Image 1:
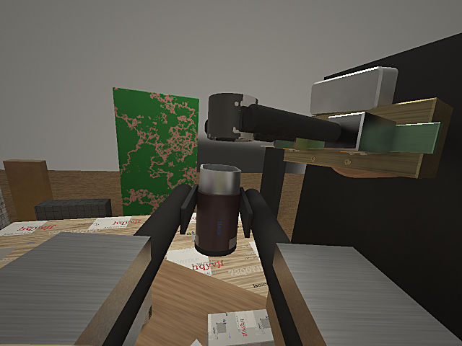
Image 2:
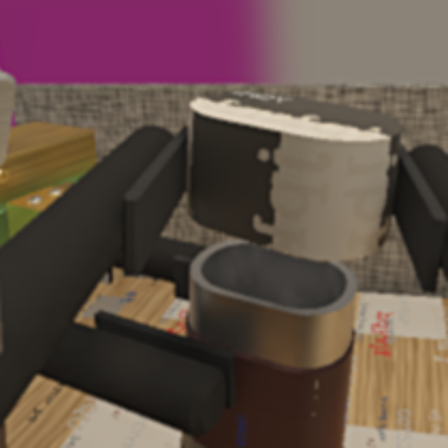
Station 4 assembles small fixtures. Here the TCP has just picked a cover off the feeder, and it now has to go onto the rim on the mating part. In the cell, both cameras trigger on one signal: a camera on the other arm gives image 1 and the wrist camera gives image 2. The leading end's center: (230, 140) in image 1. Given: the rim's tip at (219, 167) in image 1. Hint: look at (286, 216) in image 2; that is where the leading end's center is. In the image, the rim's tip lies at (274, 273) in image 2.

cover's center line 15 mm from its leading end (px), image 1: (231, 116)
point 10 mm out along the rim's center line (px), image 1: (220, 151)
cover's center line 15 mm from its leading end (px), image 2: (292, 148)
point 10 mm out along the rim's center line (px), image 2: (276, 233)
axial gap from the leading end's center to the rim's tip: 17.7 mm
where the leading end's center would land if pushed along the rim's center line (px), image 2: (281, 292)
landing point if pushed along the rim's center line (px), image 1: (228, 167)

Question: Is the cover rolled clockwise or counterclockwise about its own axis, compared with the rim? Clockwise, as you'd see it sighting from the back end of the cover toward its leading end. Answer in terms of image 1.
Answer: clockwise

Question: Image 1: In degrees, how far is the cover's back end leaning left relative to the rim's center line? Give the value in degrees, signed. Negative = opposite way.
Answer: +1.3

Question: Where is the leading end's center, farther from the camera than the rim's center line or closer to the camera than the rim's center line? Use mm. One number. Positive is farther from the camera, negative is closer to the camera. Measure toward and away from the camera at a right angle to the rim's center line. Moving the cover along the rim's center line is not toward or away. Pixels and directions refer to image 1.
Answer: +4.9

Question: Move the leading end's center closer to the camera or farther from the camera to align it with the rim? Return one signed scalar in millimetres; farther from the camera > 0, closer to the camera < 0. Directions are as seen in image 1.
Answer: -4.9

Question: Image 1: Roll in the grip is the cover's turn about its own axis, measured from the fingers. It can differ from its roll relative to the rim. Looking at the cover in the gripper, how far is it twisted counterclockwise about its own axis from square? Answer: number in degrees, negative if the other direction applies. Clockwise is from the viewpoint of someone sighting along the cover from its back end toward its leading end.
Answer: -25.2

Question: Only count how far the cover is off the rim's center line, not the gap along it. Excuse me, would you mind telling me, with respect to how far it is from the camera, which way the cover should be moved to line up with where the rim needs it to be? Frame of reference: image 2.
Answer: Farther from the camera

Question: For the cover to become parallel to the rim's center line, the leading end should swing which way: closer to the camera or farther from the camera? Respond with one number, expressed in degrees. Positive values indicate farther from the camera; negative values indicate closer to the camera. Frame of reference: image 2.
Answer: +1.1
